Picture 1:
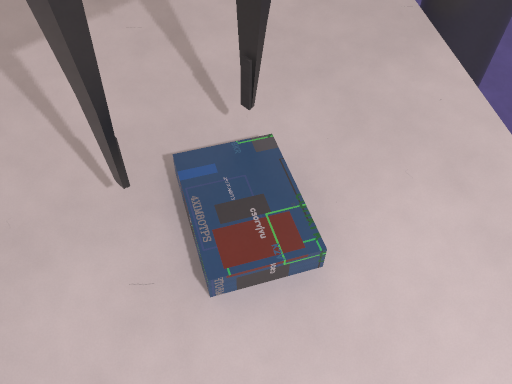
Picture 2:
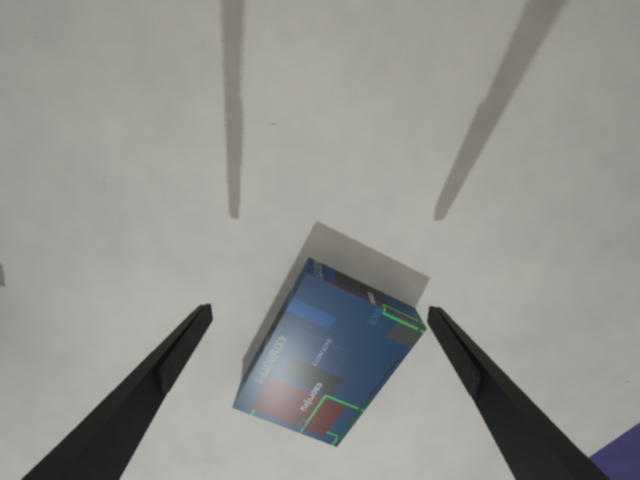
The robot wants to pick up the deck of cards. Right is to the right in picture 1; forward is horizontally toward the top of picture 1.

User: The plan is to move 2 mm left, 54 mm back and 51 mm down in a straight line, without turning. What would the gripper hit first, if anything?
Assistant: The deck of cards
